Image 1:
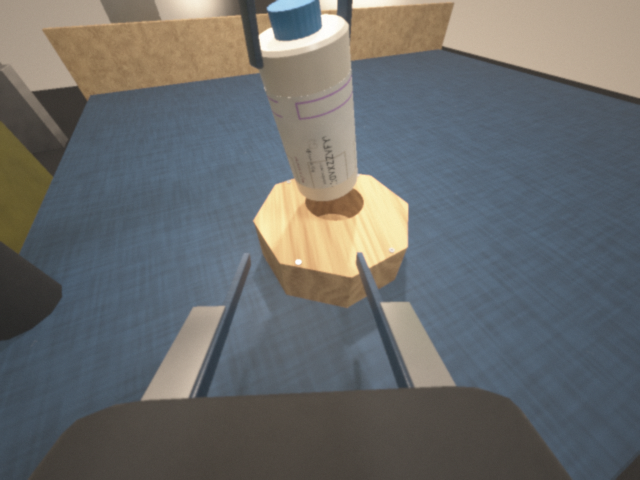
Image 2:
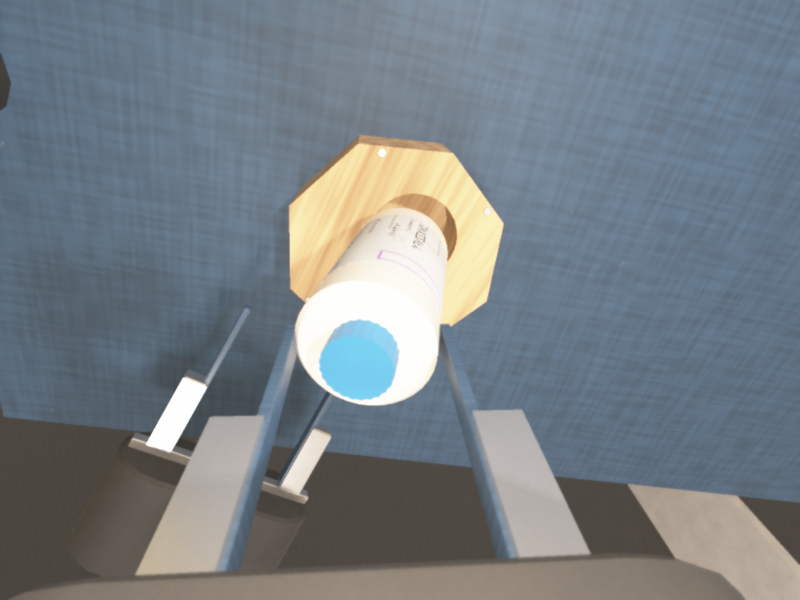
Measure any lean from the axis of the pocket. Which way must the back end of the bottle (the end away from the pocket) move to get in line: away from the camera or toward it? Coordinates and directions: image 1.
Away from the camera
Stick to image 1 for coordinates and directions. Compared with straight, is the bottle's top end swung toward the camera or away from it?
The top end is swung toward the camera.
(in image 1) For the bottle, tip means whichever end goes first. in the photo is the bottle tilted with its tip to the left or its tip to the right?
right
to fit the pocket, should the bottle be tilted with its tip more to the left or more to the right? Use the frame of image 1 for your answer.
left
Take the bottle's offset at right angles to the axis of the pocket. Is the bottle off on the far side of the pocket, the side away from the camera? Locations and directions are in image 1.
No
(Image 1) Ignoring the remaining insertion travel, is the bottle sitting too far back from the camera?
No.
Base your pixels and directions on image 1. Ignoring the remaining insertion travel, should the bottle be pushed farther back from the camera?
Yes.
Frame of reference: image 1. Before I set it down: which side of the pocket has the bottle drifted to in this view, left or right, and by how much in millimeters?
Left, 8 millimeters
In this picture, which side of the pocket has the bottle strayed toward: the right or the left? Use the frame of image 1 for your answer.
It has strayed toward the left.
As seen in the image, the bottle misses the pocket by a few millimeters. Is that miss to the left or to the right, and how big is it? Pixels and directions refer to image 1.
To the left, 8 mm
